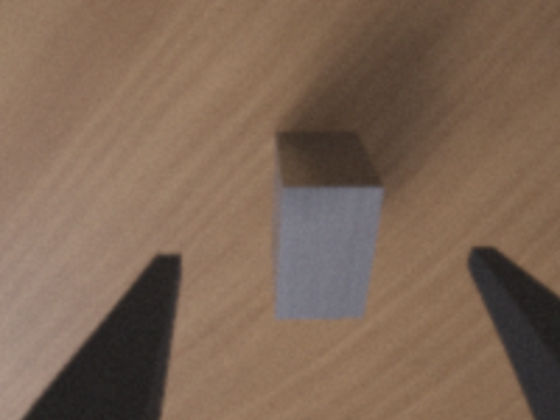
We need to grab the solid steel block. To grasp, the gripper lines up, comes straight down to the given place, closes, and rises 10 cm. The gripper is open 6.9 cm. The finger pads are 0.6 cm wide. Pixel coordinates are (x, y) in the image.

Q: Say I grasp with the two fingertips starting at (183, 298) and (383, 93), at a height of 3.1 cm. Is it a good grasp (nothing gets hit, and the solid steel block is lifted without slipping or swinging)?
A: No.
